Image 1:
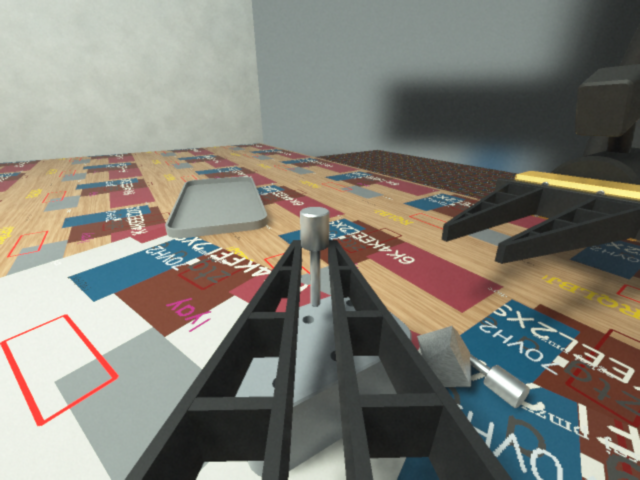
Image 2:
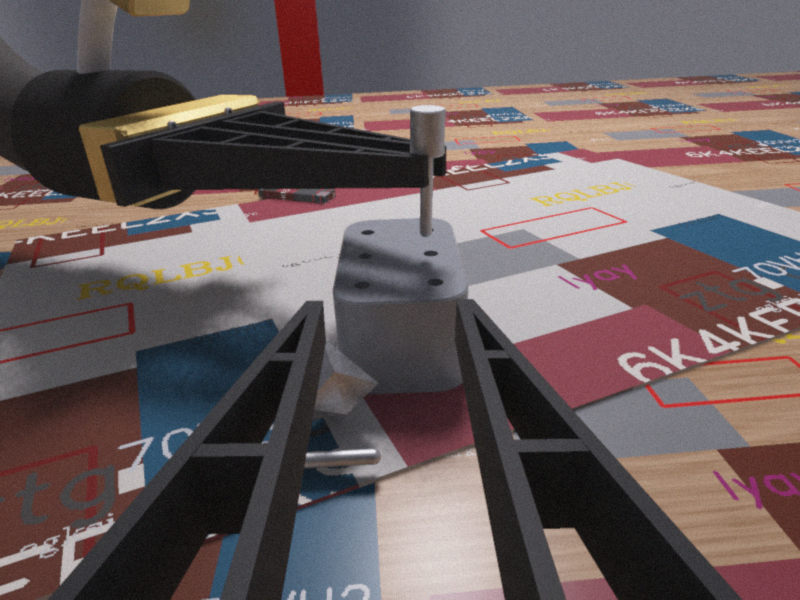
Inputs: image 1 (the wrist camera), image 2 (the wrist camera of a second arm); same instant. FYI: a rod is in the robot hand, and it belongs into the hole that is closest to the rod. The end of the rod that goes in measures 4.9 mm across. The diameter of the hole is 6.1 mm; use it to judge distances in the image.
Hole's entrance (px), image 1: (308, 319)
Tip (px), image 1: (315, 306)
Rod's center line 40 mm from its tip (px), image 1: (314, 230)
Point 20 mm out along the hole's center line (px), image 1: (307, 286)
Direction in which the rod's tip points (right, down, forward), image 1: [0.00, 0.92, 0.40]
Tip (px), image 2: (425, 236)
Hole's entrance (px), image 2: (430, 253)
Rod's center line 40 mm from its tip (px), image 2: (427, 133)
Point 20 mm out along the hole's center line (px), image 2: (430, 206)
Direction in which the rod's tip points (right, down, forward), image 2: [0.01, 0.88, 0.48]
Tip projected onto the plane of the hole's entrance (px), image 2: (426, 256)
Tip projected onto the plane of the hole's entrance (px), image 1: (315, 319)
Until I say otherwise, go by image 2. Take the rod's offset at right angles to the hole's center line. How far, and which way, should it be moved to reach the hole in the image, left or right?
2.0 mm right
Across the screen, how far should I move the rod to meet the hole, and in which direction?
2.0 mm to the right
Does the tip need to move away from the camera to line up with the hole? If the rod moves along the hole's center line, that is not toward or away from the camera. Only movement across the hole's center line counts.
Yes
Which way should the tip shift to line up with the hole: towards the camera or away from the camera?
Away
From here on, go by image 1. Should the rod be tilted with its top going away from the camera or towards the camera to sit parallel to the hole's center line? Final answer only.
Towards
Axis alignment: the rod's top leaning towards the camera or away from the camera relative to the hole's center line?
Away
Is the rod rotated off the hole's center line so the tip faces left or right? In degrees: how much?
0°
